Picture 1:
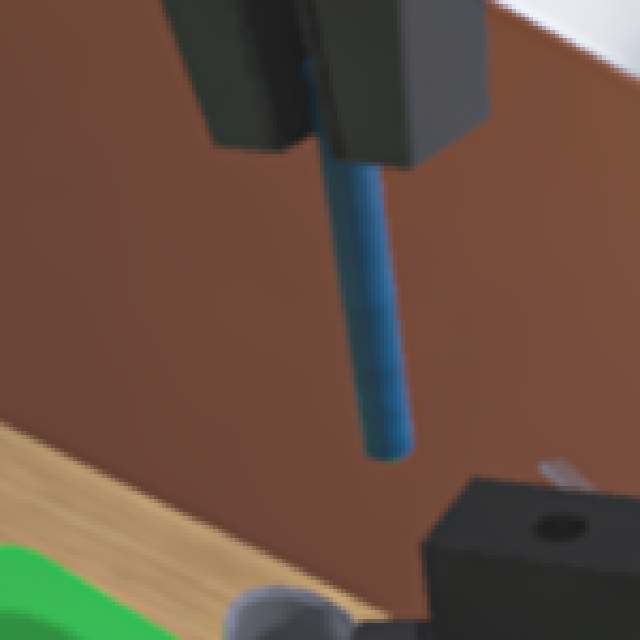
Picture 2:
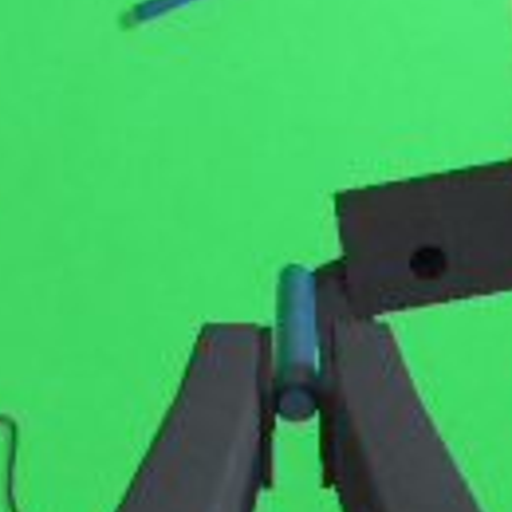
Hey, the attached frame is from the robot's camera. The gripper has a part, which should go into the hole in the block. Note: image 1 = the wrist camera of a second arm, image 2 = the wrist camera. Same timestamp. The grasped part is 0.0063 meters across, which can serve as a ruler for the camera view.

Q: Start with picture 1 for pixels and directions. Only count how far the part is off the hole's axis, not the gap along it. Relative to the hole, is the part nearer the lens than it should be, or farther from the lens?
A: Farther
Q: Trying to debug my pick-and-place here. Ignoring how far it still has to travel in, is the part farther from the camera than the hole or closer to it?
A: Farther
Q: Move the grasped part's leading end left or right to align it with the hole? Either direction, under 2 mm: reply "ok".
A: right
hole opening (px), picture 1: [559, 524]
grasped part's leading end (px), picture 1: [389, 454]
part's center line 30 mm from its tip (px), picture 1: [355, 212]
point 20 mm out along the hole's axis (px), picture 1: [552, 368]
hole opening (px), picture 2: [428, 263]
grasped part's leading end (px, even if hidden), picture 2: [295, 278]
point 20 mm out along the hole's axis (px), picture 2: [443, 308]
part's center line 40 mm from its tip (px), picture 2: [296, 384]
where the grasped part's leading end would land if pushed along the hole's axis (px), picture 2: [294, 269]
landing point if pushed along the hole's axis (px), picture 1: [393, 486]
